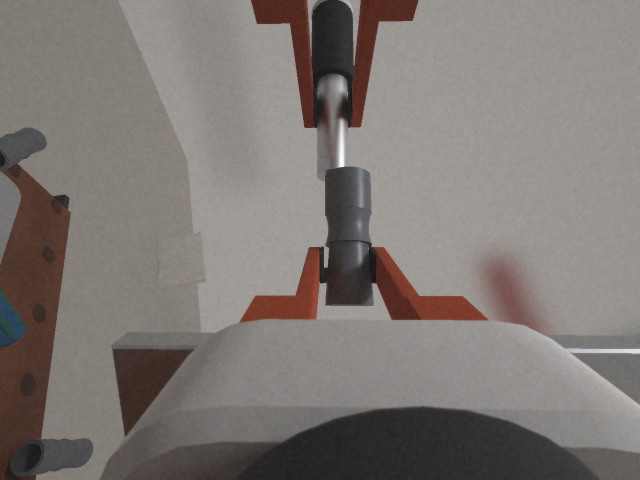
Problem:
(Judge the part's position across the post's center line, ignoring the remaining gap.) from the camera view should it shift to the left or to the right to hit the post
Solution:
to the left
